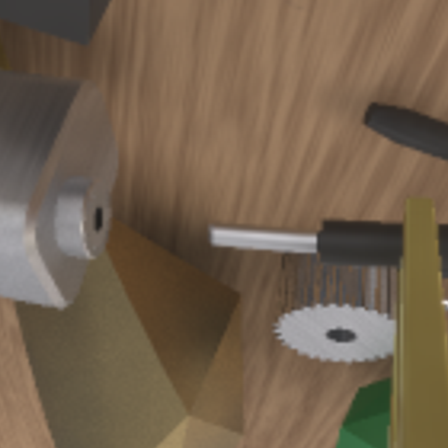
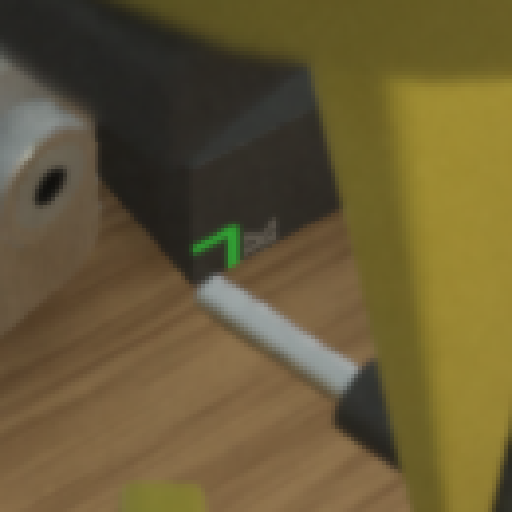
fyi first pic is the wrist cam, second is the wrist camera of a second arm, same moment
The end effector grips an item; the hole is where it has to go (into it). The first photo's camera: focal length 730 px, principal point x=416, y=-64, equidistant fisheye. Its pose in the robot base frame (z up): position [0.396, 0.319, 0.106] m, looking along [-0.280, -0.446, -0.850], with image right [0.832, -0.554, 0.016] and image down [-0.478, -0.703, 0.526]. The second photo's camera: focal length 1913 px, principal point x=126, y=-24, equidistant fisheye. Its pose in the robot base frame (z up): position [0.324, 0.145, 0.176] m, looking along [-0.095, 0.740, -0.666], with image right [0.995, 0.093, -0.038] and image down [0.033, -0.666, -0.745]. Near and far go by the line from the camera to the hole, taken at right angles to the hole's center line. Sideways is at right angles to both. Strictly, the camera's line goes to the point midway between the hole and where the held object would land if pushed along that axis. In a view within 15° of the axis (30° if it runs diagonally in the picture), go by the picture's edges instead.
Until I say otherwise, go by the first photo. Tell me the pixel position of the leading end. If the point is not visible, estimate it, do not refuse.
x=211, y=232

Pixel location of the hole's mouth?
x=98, y=219

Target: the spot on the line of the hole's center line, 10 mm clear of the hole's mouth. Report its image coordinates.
x=154, y=227

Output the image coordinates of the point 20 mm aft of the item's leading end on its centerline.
x=334, y=242

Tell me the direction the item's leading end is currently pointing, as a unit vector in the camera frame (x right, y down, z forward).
[-1.00, -0.05, -0.05]

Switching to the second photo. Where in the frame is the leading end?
x=204, y=290

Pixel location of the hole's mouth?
x=50, y=186

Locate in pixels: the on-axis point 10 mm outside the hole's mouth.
x=126, y=238

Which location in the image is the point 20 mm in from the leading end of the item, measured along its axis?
x=376, y=405

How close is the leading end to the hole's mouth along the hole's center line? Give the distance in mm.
19.7 mm

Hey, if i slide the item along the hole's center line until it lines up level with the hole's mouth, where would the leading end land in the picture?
x=51, y=185

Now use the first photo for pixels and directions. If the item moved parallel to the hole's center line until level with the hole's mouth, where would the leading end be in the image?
x=98, y=218

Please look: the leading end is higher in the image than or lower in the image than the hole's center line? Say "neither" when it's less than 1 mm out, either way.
neither

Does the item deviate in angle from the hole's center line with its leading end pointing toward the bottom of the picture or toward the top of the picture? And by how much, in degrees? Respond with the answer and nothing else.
0.1° up

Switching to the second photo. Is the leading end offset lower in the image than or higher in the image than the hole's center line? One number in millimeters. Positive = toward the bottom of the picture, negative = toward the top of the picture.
-0.1
